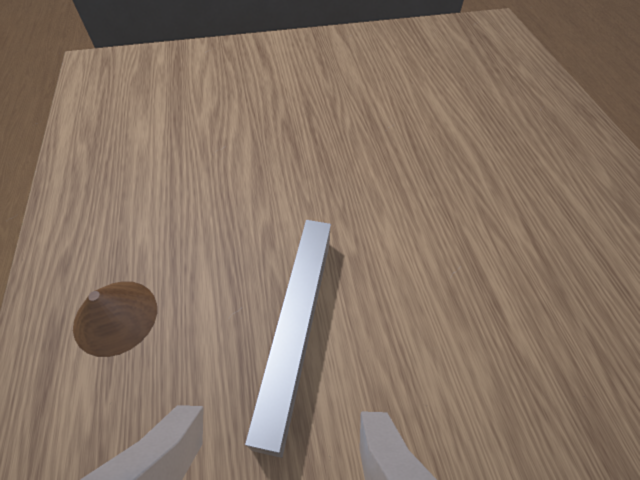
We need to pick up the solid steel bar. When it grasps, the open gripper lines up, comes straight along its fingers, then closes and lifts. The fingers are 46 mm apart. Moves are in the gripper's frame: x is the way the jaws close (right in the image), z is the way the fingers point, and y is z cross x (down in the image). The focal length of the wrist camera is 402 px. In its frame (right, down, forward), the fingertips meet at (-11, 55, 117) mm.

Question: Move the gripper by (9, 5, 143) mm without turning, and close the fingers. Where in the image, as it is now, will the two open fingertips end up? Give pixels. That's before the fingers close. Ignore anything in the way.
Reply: (281, 327) and (352, 329)

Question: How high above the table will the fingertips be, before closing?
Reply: 14 mm

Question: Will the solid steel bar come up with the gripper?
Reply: No
